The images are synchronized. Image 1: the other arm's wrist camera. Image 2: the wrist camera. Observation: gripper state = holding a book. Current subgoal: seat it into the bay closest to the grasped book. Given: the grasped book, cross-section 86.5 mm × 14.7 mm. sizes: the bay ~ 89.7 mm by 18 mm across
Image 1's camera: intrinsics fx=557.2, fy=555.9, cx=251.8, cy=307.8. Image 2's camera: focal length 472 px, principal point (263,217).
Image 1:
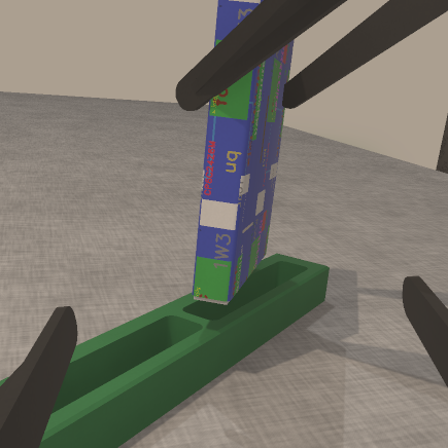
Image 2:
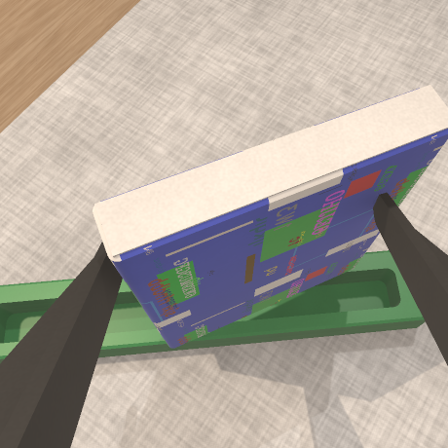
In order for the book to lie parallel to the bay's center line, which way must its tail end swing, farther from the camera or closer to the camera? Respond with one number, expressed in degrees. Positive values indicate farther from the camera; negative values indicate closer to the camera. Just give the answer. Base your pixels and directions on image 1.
-4
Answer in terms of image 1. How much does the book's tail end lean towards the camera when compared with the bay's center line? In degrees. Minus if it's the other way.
-4
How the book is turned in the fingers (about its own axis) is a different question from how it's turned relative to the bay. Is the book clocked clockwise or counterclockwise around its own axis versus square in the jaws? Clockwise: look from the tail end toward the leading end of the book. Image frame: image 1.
Counterclockwise
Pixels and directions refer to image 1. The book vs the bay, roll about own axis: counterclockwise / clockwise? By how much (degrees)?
20 degrees counterclockwise
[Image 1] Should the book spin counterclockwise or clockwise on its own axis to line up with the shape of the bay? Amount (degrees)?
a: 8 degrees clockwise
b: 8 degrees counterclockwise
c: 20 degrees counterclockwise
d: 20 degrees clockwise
d
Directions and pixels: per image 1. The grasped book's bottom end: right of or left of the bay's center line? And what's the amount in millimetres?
8.7 mm left
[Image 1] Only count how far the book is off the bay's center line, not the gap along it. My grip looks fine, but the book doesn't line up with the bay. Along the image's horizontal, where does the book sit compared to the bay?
To the left of it.
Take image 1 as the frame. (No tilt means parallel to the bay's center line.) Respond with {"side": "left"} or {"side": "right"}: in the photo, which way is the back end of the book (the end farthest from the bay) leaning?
{"side": "right"}
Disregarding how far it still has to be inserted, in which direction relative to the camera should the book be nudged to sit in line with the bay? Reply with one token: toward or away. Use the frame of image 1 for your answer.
away
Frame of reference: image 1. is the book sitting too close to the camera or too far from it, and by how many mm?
too close to the camera, 14.3 mm
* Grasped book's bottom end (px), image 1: (234,274)
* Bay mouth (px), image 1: (252,286)
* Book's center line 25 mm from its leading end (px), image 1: (240,218)
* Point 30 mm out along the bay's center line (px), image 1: (258,224)
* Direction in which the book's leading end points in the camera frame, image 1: [-0.12, 0.94, 0.32]
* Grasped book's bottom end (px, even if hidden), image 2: (260,291)
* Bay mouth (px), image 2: (298,295)
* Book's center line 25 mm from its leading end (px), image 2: (264,273)
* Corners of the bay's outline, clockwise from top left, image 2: (197,285), (394,267), (402,306), (198,325)
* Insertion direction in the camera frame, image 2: [0.02, 0.41, 0.91]
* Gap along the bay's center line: 10.5 mm
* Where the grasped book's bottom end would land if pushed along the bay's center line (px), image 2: (261,298)
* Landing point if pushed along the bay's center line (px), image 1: (232,296)
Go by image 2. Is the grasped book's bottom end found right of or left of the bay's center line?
Left
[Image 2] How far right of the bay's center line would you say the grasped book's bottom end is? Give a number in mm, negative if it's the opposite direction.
-16.7
